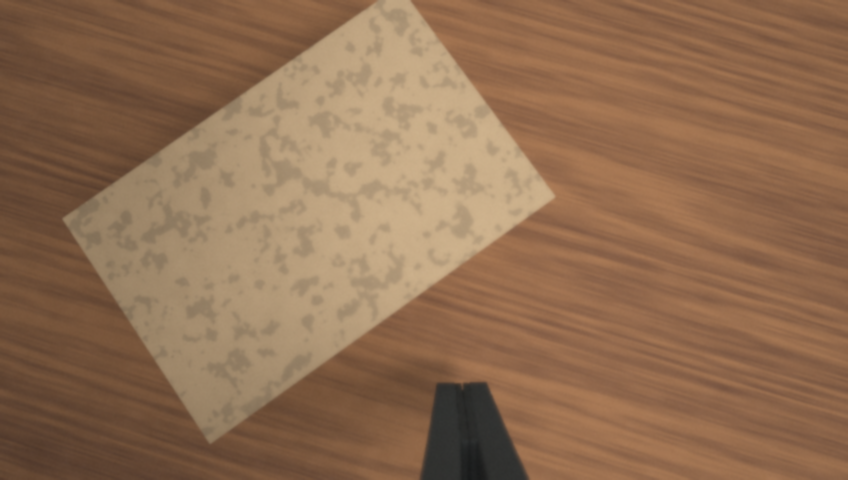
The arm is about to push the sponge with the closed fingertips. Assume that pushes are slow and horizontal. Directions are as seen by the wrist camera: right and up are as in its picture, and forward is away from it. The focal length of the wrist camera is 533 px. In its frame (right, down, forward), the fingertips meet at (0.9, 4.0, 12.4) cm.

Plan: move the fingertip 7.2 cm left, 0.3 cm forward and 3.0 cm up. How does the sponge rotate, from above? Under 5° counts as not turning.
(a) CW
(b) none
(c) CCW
a
